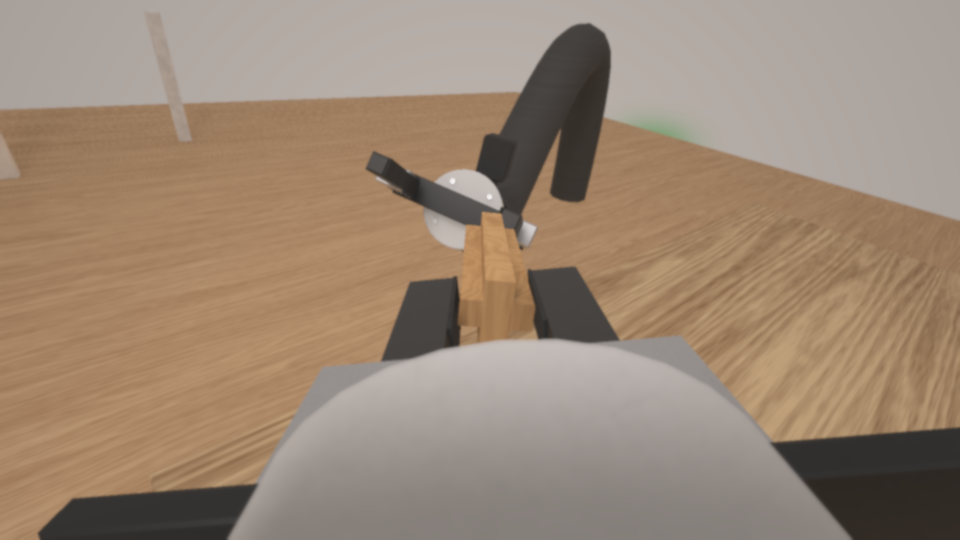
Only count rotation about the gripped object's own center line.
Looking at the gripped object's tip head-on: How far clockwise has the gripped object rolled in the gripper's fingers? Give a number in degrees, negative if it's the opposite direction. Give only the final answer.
-11.3
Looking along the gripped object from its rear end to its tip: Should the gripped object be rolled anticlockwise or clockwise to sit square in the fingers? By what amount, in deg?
11.3 deg anticlockwise
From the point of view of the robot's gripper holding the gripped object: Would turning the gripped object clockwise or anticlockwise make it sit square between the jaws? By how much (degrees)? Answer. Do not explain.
11.3 deg anticlockwise
